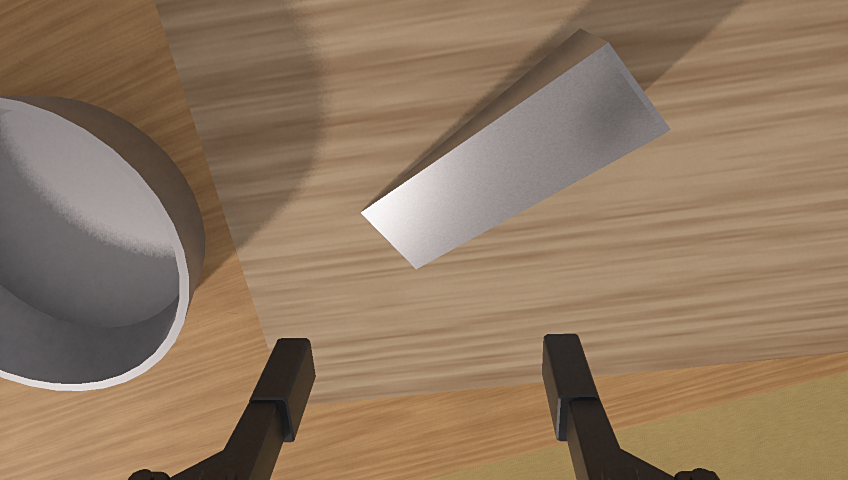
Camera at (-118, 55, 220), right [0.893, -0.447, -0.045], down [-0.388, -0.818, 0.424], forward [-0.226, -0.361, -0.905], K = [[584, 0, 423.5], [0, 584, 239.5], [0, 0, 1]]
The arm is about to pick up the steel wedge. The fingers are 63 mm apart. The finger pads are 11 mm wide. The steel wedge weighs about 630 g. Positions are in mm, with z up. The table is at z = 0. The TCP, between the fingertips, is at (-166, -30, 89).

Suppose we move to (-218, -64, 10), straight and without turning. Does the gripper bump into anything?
No

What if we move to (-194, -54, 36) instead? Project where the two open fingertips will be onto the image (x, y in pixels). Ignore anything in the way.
(312, 346) and (476, 343)

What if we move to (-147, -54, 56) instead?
(419, 333) and (610, 330)

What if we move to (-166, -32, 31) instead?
(350, 266) and (522, 262)

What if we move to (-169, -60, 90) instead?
(357, 439) and (573, 438)
